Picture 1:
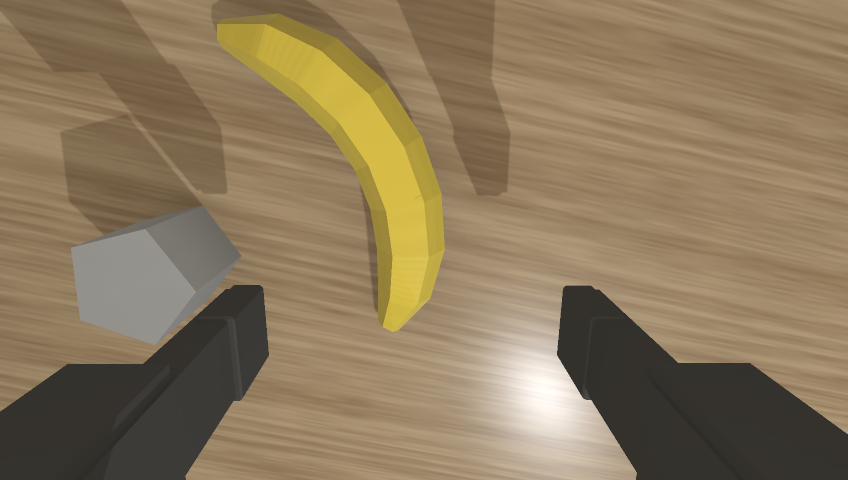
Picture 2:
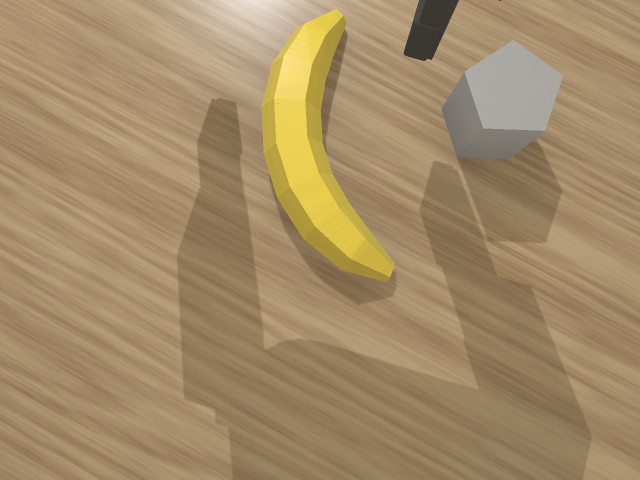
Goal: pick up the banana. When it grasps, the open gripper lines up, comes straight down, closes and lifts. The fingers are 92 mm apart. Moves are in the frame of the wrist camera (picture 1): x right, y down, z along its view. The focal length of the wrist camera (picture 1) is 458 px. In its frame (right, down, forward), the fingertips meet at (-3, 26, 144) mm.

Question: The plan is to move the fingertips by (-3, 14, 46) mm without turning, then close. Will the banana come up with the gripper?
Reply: No

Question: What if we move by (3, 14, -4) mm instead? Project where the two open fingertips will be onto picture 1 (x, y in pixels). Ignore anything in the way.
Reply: (272, 370) and (573, 369)

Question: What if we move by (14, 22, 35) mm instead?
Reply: (332, 363) and (568, 362)
